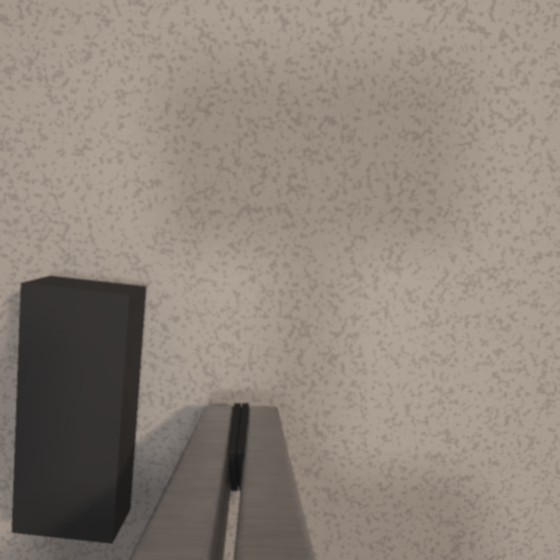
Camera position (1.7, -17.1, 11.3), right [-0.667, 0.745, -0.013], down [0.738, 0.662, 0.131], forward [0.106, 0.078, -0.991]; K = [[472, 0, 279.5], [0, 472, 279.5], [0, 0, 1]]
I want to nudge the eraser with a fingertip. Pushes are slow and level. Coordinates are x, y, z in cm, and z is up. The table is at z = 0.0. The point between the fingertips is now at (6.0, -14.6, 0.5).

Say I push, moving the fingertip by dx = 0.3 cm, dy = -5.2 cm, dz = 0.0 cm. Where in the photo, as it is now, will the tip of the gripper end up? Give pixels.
(65, 286)

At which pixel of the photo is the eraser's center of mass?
(80, 406)

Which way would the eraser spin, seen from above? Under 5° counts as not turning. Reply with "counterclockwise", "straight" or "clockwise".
counterclockwise
